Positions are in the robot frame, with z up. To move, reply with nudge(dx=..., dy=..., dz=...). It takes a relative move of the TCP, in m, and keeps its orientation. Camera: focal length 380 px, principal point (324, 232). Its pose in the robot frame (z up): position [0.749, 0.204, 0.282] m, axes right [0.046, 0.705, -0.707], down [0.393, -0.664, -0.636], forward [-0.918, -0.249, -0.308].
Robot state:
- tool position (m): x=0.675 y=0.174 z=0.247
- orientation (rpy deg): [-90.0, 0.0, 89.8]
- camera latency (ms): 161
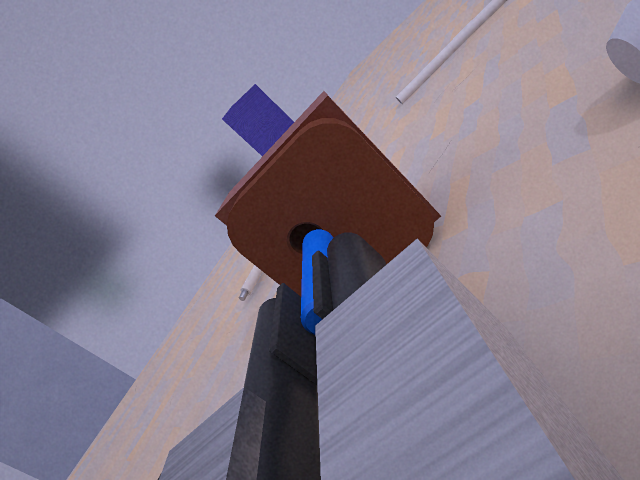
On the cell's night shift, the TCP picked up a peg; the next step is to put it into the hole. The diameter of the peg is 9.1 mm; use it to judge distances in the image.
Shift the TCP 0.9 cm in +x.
nudge(dx=0.009, dy=0.000, dz=0.000)
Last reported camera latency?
161 ms
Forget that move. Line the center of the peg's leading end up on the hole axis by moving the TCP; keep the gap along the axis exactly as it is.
nudge(dx=0.000, dy=-0.002, dz=0.003)
